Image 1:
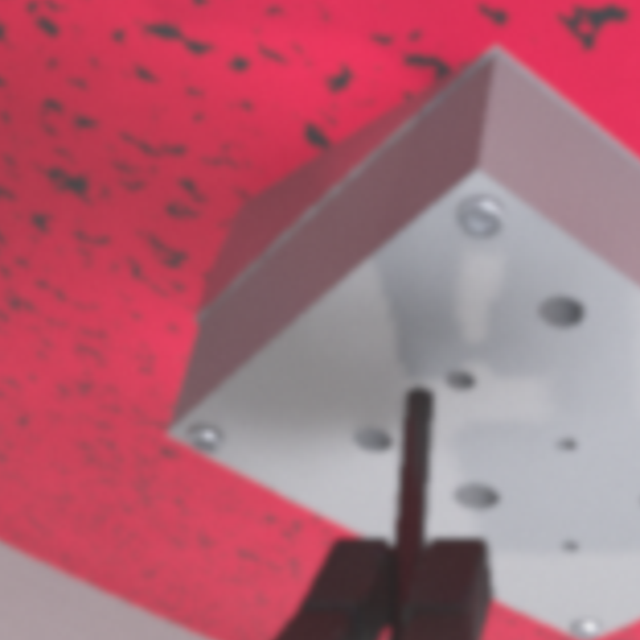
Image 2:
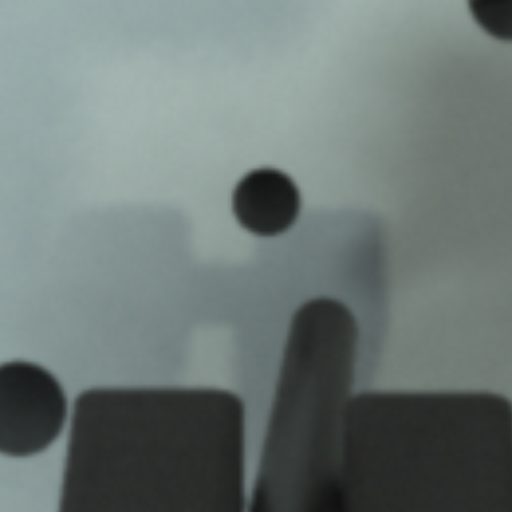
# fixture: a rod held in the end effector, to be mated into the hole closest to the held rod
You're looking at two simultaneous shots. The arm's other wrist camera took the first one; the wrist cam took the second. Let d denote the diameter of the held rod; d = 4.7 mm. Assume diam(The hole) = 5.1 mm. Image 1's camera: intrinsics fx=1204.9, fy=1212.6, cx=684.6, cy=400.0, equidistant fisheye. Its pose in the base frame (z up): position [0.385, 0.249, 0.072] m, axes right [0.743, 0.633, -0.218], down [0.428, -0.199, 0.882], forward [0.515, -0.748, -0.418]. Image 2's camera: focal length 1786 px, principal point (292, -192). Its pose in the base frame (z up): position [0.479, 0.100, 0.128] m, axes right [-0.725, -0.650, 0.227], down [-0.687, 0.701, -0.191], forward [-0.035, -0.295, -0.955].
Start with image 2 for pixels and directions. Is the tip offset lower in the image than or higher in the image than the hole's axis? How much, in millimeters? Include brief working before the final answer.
Tip at (323, 330), hole at (266, 202)
Gap along the axis ≈ 8.2 mm
Pushed straight in, it lands at (323, 296)
Its miss has a component of 94.5 px toward the bottom of the picture
Scale that way ≈ 13.54 px/mm
Offset = 94.5 / 13.54 = 7.0 mm
Answer: 7.0 mm lower
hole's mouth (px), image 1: (459, 380)
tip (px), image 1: (420, 394)
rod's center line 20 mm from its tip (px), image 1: (412, 505)
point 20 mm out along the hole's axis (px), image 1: (448, 484)
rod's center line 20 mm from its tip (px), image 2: (307, 432)
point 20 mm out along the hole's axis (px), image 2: (256, 277)
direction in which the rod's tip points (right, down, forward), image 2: [0.06, 0.00, 1.00]
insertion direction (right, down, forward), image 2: [0.02, -0.01, 1.00]
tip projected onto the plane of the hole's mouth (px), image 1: (426, 353)
